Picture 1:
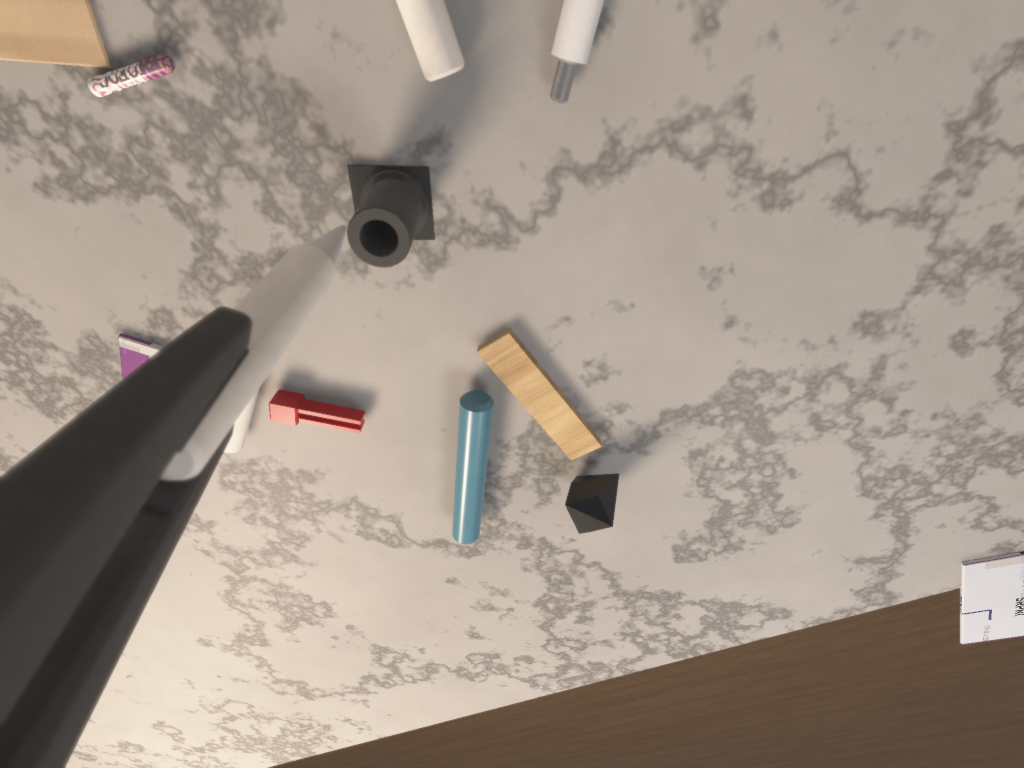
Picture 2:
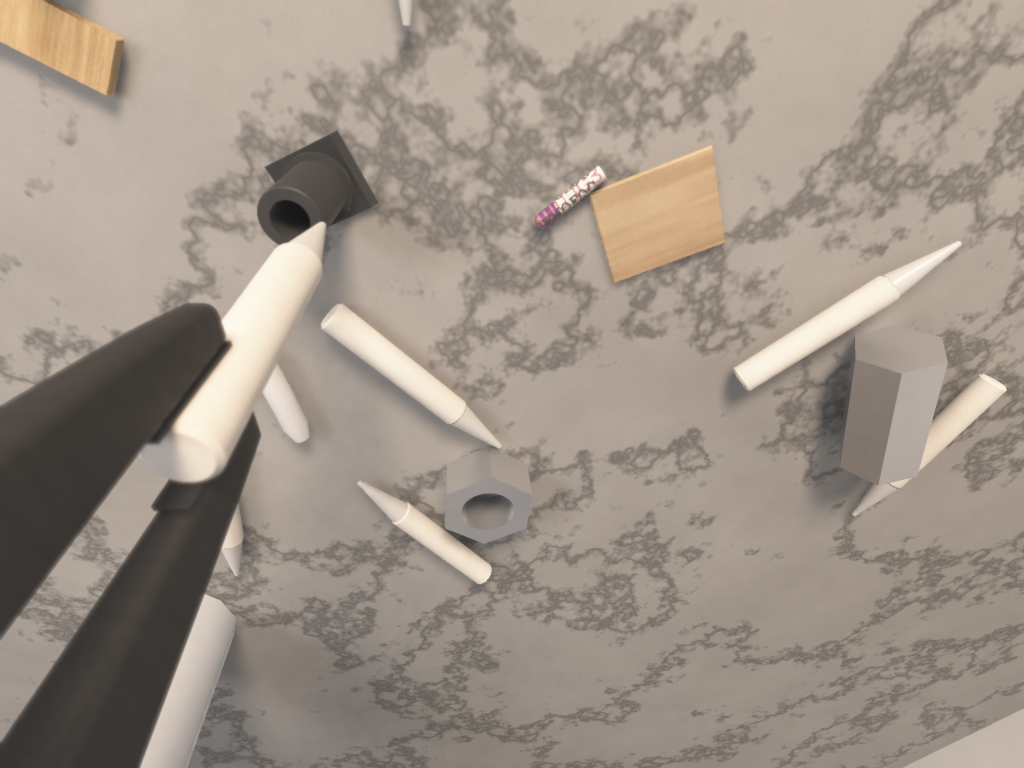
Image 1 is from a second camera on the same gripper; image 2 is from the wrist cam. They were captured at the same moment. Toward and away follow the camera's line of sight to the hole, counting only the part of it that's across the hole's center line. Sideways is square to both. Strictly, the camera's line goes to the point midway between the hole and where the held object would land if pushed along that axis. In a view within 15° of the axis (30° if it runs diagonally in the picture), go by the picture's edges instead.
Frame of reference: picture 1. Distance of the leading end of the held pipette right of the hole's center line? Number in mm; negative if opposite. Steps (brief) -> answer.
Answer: Leading end at (342, 228), hole at (379, 238)
Gap along the axis ≈ 3.3 mm
Pushed straight in, it lands at (345, 224)
Its miss has a component of 36.1 px left
Scale that way ≈ 3.67 px/mm
Offset = 36.1 / 3.67 = 9.8 mm
Answer: -9.8
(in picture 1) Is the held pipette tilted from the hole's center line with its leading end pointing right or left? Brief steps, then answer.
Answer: Leading end at (342, 228)
50 mm back along its center line: (274, 311)
If it were straight, that would be at (286, 315)
The difference has a component of 11.9 px left
At about 5.22 px/mm, that's 11.9 / 5.22 = 2.3 mm
Its back end leans asin(2.3 / 50) = 3° that way, so its leading end points right
Answer: right
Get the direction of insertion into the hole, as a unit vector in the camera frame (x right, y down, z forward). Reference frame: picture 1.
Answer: [-0.01, -0.60, 0.80]
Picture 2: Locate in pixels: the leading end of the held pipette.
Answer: (322, 225)
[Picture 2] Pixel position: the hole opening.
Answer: (290, 219)
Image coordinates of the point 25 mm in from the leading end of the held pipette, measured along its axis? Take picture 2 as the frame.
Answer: (299, 261)
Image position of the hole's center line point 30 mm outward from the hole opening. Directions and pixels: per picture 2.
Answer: (250, 263)
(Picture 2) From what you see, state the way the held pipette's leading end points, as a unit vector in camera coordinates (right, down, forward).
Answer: [-0.06, -0.59, 0.80]
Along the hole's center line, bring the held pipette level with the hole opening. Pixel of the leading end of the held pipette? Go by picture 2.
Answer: (325, 221)
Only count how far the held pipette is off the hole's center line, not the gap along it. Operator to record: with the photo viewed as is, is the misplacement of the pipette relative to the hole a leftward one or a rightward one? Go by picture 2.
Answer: Rightward
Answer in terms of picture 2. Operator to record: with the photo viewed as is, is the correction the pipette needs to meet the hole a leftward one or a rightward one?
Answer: Leftward
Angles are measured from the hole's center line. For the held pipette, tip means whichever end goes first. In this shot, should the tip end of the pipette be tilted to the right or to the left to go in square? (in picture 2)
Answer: It should be tilted to the right.
